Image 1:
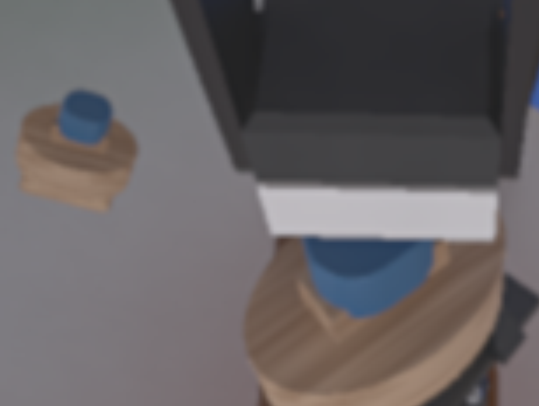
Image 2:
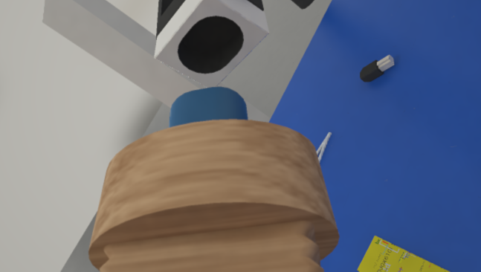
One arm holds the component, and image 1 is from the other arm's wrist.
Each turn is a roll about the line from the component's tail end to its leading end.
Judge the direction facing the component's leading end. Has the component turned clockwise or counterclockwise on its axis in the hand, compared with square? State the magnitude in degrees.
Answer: 13.2° clockwise
